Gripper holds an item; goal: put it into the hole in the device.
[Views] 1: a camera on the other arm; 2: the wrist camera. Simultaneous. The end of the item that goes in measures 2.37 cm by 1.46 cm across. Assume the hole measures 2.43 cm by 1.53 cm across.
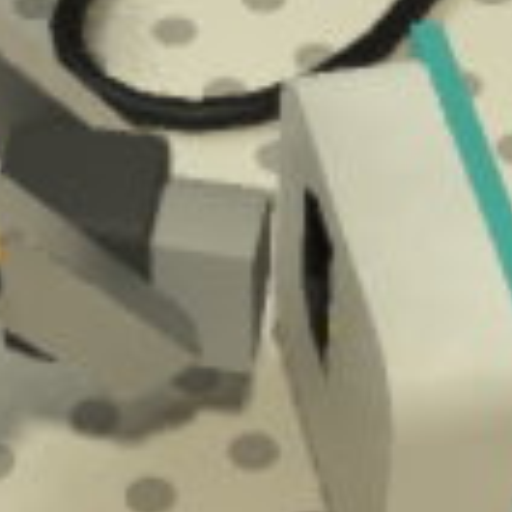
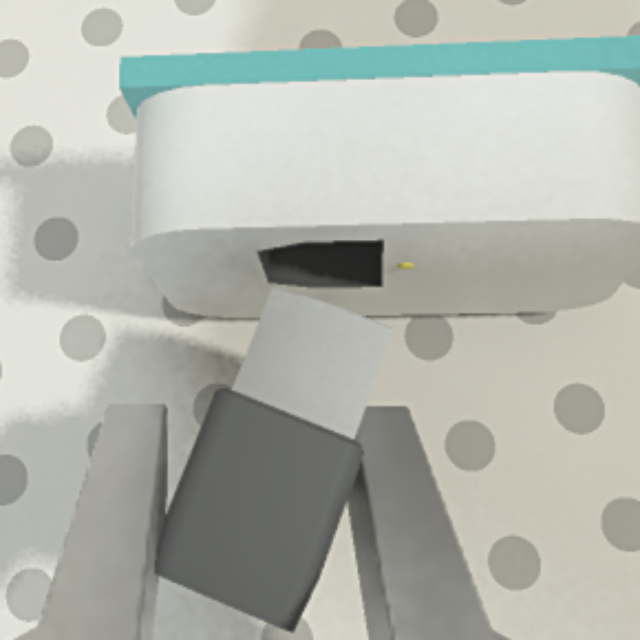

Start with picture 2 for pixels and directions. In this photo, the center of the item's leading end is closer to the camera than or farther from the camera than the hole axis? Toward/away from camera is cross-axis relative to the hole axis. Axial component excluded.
closer
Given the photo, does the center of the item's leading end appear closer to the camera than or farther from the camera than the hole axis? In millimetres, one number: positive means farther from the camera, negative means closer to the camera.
-1.6
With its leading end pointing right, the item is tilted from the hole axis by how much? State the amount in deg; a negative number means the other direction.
22
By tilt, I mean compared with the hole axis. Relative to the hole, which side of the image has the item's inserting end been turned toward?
Right
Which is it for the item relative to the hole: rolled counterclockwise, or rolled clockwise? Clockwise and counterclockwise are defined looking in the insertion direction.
clockwise
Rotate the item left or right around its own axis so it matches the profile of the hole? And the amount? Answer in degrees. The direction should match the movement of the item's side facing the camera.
left, 7°
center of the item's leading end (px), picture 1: [262, 274]
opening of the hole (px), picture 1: [315, 273]
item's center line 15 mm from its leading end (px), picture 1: [150, 258]
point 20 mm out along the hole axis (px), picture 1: [168, 295]
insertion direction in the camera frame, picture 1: [0.98, -0.17, 0.12]
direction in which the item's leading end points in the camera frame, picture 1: [0.99, 0.15, -0.07]
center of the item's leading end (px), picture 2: [326, 321]
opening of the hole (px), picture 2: [322, 266]
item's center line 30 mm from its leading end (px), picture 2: [235, 561]
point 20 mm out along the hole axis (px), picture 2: [326, 427]
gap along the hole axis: 7.4 mm
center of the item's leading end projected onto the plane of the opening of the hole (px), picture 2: [324, 263]
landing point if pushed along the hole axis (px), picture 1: [316, 266]
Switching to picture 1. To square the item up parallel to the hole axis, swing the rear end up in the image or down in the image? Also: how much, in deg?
down, 16°
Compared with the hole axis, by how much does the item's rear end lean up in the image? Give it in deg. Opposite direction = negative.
16
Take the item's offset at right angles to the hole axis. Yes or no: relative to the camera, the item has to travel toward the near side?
No
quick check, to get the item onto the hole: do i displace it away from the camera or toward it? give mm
away from the camera, 1.4 mm
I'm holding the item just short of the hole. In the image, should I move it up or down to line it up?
down
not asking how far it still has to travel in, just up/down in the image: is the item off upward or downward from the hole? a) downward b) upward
b
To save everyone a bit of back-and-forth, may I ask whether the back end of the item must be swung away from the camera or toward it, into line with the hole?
Toward
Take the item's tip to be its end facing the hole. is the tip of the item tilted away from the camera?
no
